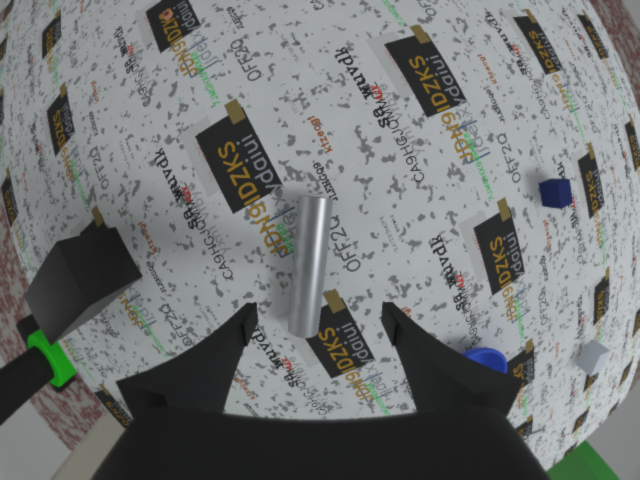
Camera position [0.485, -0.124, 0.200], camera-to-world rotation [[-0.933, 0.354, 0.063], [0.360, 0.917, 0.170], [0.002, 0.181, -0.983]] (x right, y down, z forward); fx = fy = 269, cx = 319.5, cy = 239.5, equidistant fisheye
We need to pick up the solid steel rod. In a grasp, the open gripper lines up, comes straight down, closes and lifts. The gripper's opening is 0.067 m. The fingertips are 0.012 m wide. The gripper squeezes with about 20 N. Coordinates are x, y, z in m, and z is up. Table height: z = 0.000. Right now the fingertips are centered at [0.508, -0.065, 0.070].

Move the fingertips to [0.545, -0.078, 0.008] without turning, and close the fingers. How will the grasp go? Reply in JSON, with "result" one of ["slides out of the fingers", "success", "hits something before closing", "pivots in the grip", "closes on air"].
{"result": "hits something before closing"}
